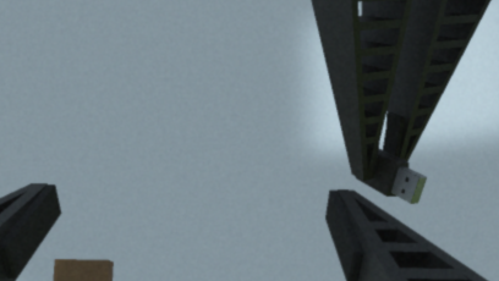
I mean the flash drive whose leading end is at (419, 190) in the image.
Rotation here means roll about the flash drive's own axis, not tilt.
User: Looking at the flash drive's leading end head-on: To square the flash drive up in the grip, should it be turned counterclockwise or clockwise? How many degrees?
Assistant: counterclockwise, 10°
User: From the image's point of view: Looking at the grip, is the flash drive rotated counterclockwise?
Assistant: no
